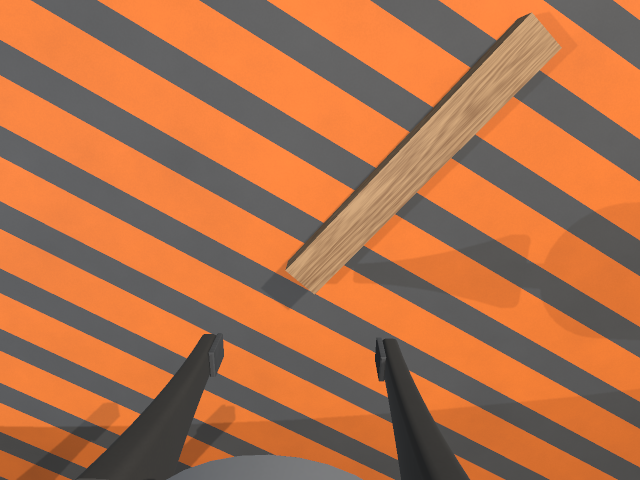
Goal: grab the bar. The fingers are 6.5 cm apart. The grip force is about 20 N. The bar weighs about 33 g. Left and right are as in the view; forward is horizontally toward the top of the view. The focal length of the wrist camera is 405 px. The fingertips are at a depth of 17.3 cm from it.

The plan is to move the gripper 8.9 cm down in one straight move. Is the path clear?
No.

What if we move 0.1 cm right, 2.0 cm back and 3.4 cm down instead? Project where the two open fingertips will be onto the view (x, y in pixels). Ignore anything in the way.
(244, 341) and (368, 344)

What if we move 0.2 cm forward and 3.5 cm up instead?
(198, 395) and (387, 401)

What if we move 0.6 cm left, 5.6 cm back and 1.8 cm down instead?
(228, 417) and (354, 421)

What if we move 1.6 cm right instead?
(261, 344) and (414, 348)

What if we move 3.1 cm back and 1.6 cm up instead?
(220, 430) and (376, 434)

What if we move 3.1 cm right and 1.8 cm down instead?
(299, 323) and (438, 326)

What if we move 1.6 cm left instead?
(186, 343) and (338, 347)
